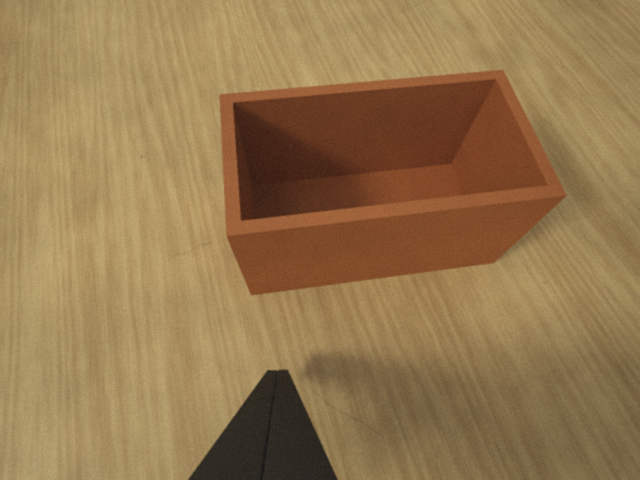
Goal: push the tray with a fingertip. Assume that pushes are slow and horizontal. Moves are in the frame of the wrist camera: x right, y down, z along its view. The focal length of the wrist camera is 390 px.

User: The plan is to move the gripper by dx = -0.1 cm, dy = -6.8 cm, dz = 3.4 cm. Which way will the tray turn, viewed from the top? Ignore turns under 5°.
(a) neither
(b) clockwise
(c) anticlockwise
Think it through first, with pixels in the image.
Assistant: The push goes from [278, 378] to [285, 178].
In the image, it goes mostly up.
The center of mass is at [369, 193]. Projected to the push's height, it's at [366, 206].
The push's line passes left of the center of mass.
Pushing up, left of the center of mass, turns it clockwise.
Answer: b

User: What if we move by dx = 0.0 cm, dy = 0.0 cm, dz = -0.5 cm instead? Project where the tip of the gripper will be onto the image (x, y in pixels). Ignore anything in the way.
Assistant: [276, 384]

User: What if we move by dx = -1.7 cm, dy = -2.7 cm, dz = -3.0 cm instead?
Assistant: [191, 307]

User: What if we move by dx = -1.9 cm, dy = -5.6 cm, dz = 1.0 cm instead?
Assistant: [225, 200]

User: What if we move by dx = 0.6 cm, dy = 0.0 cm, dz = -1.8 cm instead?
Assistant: [294, 402]

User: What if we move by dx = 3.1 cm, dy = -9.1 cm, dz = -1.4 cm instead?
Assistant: [386, 66]
